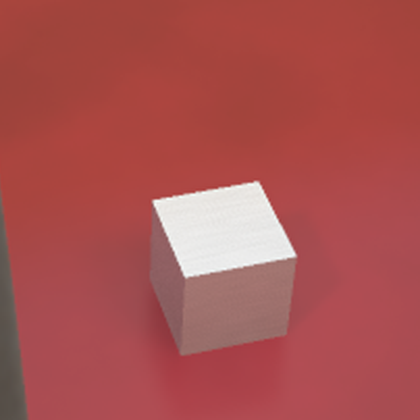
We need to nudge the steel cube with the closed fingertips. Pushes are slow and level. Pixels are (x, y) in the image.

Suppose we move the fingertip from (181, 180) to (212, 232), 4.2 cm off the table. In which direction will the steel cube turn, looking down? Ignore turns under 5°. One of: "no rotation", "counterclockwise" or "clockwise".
no rotation
